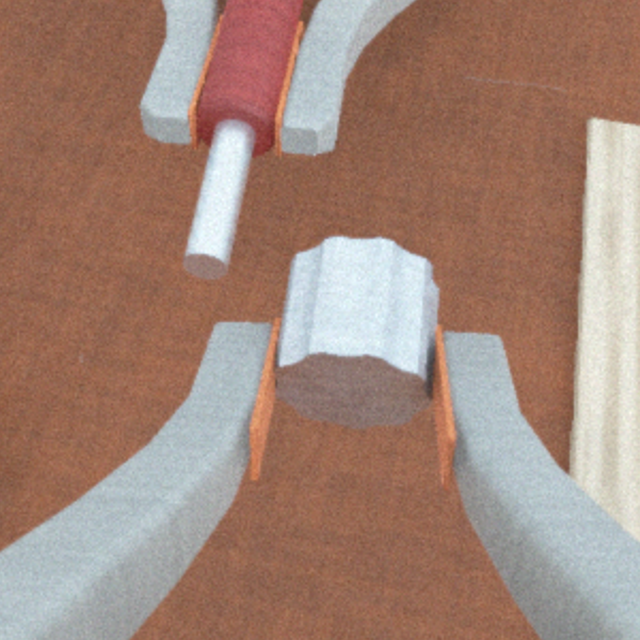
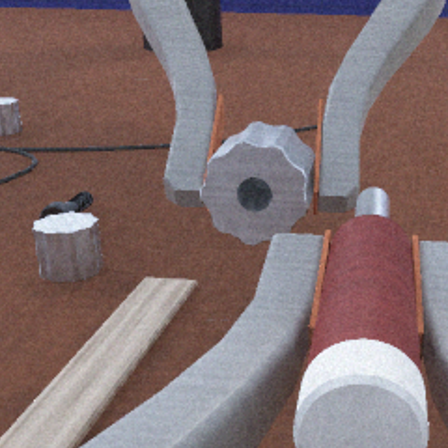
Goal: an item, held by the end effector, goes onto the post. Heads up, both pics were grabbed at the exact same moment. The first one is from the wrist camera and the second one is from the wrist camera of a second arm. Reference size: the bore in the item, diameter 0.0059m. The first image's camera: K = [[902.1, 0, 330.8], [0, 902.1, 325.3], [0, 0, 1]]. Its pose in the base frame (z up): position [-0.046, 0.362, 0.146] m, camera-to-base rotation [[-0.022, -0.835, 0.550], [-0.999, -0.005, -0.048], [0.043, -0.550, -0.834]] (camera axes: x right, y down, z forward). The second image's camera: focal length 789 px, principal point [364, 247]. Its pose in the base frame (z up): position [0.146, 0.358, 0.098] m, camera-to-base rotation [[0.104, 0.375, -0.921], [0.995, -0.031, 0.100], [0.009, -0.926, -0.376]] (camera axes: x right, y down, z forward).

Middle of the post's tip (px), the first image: [205, 266]
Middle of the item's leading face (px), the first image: [363, 280]
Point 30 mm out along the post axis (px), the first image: [153, 492]
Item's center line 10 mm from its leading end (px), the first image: [355, 349]
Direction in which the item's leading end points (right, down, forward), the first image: [0.11, -0.84, 0.52]
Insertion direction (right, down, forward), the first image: [0.11, -0.84, 0.52]
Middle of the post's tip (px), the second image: [373, 203]
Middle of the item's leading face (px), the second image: [254, 194]
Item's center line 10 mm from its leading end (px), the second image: [263, 178]
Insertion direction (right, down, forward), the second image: [-0.03, 0.35, -0.94]
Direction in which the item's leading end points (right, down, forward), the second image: [-0.03, 0.35, -0.94]
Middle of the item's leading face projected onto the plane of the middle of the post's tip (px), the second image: [254, 195]
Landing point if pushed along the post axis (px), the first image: [363, 279]
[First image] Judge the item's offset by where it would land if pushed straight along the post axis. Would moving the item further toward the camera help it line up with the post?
No
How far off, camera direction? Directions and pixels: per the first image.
3 mm too close to the camera.
